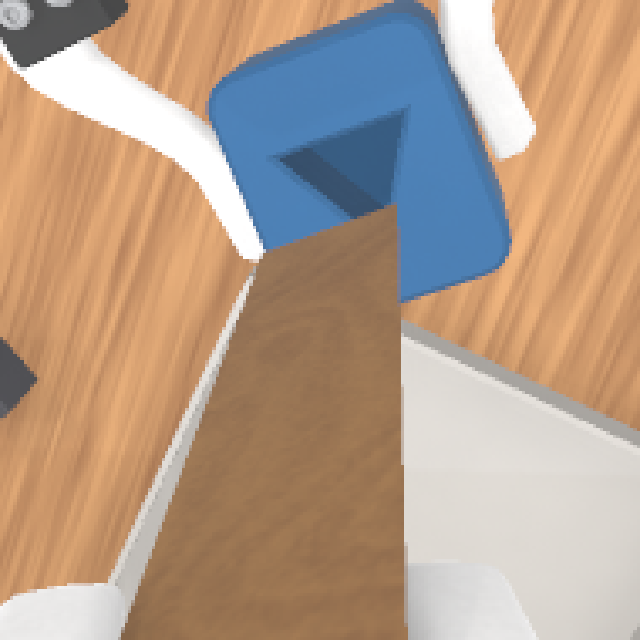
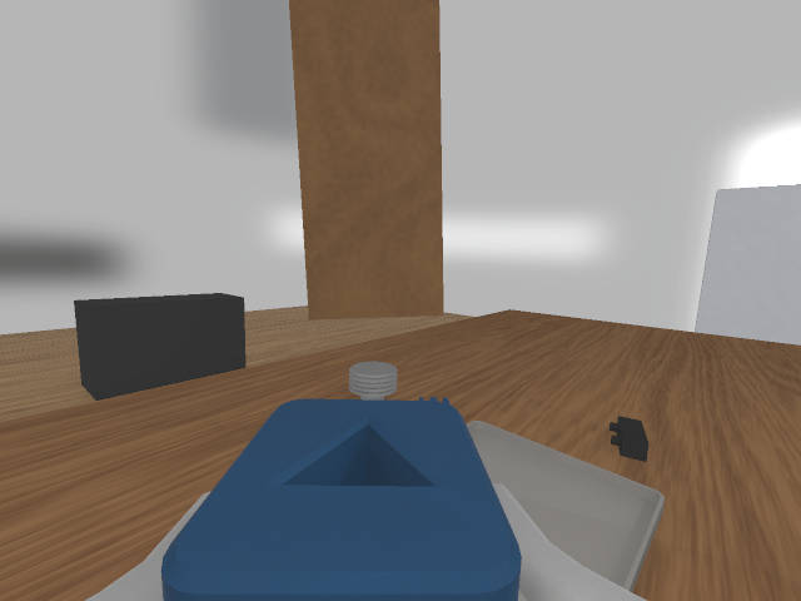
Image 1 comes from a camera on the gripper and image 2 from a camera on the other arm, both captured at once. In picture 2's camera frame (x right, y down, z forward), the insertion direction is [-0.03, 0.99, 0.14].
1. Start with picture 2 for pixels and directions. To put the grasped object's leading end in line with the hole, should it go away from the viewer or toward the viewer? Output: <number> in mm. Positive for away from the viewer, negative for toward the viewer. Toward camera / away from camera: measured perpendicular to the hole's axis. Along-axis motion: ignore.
-6
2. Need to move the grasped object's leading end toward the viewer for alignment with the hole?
Yes
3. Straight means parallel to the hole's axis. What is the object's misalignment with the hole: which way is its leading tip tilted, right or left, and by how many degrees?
Right, 3 degrees
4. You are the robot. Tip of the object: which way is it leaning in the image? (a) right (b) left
a
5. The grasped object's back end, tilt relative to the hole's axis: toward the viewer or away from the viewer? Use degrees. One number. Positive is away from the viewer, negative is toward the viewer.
1
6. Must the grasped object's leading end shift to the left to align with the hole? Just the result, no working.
Yes
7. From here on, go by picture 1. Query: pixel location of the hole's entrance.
[354, 173]
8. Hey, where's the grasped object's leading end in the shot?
[345, 265]
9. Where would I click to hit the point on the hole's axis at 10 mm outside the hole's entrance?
[347, 193]
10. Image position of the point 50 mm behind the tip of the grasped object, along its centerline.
[315, 497]
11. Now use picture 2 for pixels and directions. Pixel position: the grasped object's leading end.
[378, 312]
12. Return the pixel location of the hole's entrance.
[362, 456]
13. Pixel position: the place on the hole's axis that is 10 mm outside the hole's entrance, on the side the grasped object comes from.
[363, 391]
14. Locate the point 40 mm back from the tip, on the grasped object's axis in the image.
[367, 35]
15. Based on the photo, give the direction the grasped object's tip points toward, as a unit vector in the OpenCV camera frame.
[0.03, 0.99, 0.13]
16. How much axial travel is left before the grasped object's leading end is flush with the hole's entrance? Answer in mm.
21 mm
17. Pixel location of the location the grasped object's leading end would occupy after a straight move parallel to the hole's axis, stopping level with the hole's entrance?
[375, 435]
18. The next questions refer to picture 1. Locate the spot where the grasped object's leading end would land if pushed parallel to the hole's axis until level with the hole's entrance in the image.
[359, 215]
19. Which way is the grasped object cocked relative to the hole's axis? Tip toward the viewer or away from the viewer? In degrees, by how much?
Away, 1 degree
